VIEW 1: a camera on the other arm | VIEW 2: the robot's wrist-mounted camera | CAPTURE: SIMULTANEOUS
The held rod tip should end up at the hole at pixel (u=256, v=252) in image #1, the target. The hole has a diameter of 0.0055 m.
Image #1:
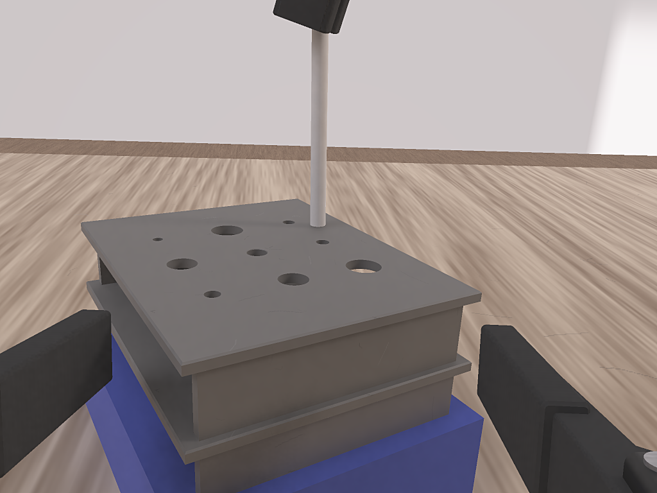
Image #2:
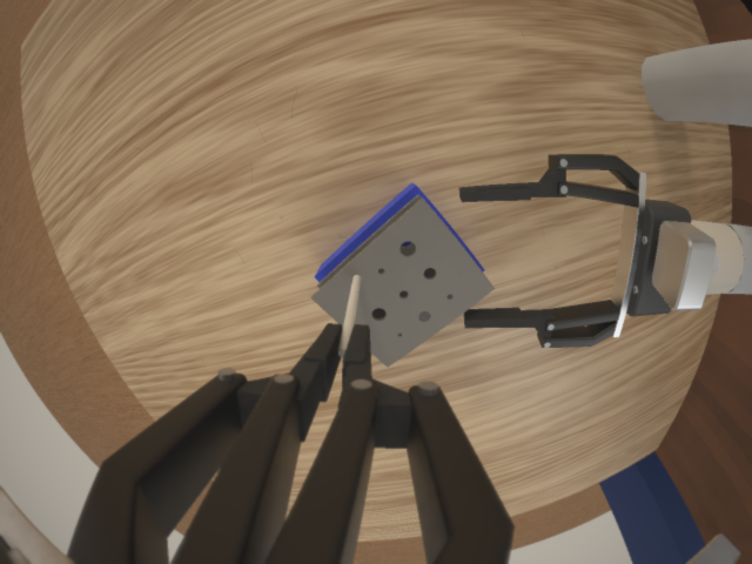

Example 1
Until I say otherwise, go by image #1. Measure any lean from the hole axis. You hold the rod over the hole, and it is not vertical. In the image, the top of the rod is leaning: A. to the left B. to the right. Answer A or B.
A
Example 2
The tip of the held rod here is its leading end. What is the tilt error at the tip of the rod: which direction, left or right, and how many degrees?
Right, 1.7°
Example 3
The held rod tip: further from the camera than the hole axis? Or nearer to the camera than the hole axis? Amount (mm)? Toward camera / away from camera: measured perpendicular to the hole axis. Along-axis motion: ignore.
24.8 mm further
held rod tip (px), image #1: (317, 225)
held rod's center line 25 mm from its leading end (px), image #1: (318, 143)
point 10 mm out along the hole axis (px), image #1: (257, 216)
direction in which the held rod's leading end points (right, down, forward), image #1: [-0.02, 0.94, 0.33]
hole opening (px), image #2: (403, 294)
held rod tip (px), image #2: (357, 278)
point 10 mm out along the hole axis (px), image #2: (405, 302)
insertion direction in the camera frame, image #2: [0.05, -0.41, 0.91]
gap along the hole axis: 0.2 mm
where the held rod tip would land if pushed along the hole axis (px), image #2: (357, 278)
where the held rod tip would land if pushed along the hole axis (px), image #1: (317, 225)
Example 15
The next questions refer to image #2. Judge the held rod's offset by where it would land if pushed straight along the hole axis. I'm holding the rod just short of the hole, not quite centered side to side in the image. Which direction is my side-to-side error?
Leftward.
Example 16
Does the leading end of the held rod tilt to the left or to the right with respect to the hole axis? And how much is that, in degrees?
0.0°
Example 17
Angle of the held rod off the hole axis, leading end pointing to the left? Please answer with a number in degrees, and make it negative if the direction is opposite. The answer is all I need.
0.0
